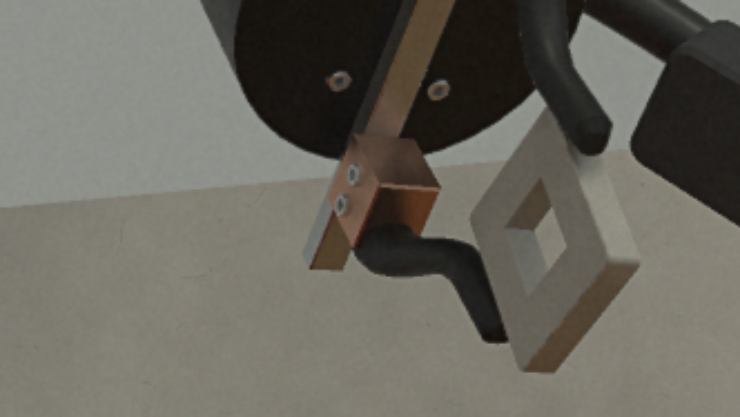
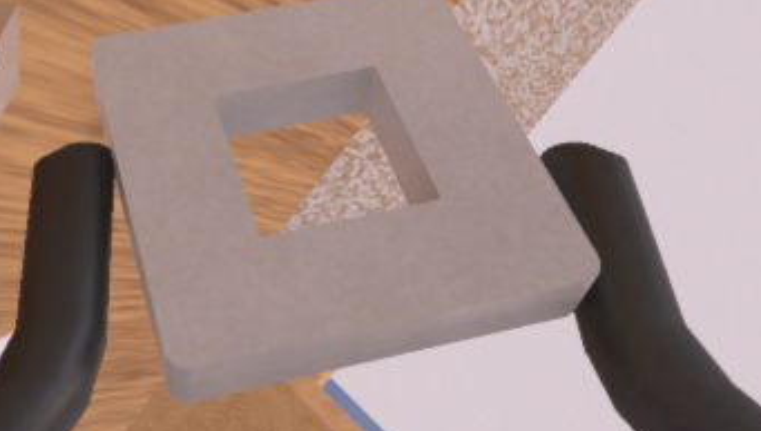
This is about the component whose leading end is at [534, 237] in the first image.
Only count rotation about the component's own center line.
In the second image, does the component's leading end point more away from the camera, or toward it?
Away
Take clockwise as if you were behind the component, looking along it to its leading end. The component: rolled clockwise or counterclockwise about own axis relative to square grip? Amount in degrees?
Counterclockwise, 13 degrees
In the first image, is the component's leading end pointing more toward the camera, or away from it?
Toward
